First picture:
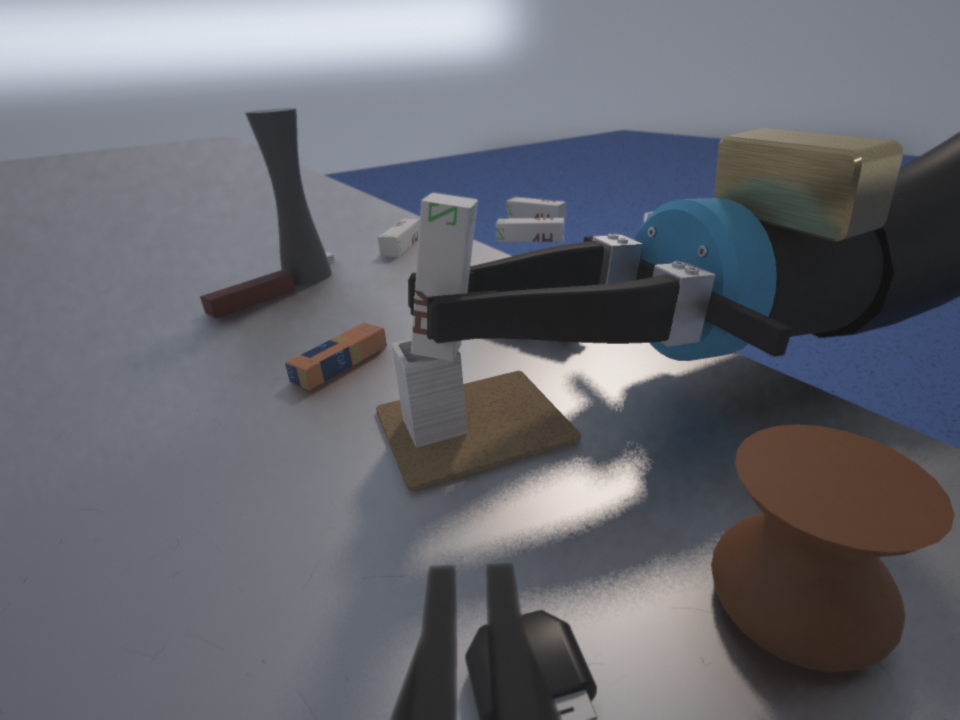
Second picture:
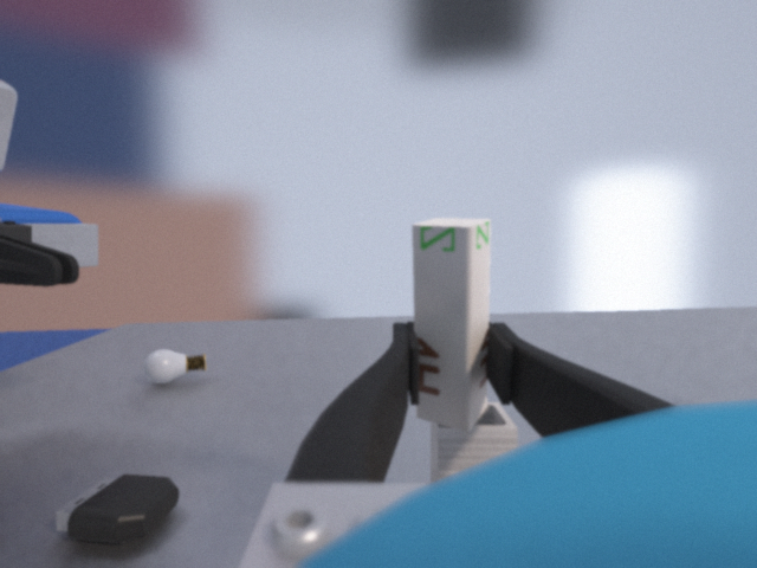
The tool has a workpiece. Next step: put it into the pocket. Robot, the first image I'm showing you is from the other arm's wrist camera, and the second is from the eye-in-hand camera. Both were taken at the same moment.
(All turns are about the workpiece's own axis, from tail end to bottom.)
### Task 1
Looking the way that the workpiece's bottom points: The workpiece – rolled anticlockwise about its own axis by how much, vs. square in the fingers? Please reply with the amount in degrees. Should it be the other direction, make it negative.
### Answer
-30
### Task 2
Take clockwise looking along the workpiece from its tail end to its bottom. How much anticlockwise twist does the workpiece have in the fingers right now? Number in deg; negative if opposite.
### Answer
-30
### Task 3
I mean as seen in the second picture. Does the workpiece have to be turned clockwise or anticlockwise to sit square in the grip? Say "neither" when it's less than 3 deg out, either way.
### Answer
Anticlockwise
